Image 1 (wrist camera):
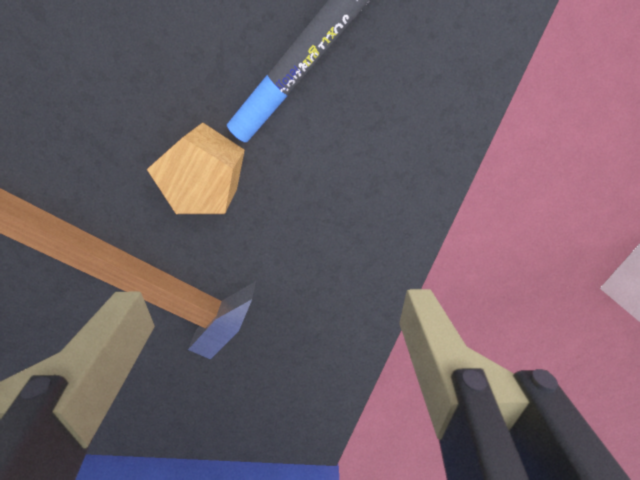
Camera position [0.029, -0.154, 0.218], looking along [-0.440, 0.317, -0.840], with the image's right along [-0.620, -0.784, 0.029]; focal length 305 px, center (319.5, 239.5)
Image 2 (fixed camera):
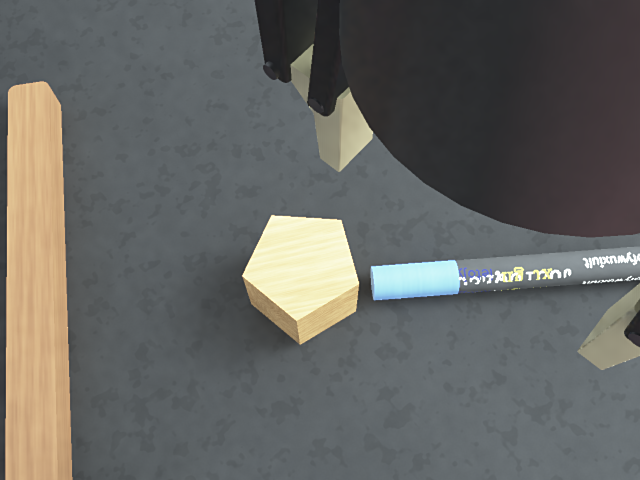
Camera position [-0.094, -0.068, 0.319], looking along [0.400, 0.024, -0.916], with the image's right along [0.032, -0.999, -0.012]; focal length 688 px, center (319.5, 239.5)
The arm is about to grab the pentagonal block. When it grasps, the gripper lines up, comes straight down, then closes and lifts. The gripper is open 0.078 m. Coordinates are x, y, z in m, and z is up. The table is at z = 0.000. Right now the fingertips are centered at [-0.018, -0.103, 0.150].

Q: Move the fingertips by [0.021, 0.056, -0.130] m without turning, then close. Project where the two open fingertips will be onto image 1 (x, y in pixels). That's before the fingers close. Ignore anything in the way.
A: [155, 192] and [269, 193]

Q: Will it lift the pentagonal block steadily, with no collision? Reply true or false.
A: true

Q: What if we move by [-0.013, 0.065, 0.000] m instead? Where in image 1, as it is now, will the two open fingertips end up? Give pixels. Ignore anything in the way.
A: [76, 405] and [277, 401]

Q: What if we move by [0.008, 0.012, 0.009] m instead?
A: [84, 337] and [361, 334]

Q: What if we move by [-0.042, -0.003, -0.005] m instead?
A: [255, 357] and [459, 354]

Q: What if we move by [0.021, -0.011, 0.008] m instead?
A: [85, 267] and [407, 266]
